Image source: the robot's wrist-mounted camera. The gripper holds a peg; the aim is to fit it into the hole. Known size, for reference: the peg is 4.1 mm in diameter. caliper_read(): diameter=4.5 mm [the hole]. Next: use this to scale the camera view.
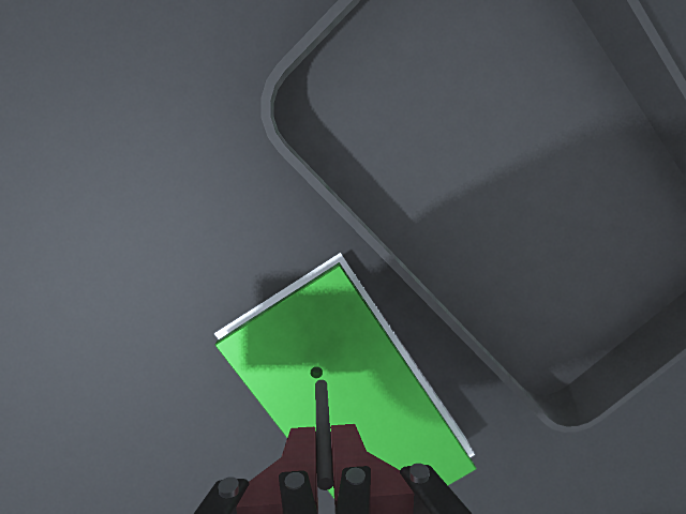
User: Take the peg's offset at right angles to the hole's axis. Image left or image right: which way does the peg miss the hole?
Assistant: Image right
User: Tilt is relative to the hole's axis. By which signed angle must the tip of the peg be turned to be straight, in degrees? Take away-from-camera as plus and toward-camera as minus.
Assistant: +8°
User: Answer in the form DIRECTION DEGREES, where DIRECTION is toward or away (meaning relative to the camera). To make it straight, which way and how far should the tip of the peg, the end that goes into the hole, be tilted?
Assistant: away 8
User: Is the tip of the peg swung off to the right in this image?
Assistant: No.
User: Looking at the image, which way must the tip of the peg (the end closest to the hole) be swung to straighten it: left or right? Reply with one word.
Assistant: right
